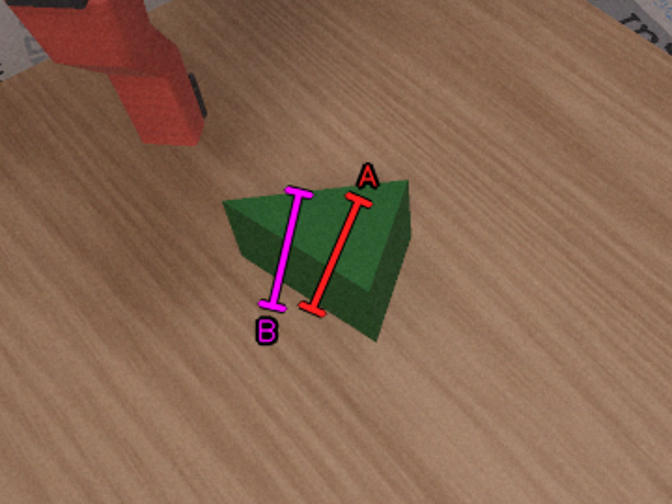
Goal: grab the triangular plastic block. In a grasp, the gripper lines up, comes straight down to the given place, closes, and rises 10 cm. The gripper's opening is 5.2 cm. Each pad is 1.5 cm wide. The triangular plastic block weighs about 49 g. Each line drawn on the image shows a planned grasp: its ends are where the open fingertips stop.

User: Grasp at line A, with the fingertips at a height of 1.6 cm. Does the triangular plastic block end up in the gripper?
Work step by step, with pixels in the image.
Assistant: Open fingertips: [312, 309] and [358, 200]
Way in: clear.
The fingers overlap it by 1.8 cm from their tips.
Width at the pads: 3.8 cm
Once gripped, the pads press on it about 20° from head-on.
Weight: about 49 g
Center of mass: [337, 250], 0.1 cm horizontally from the middle of where it's gripped
The pads can hold that.
Answer: Yes.
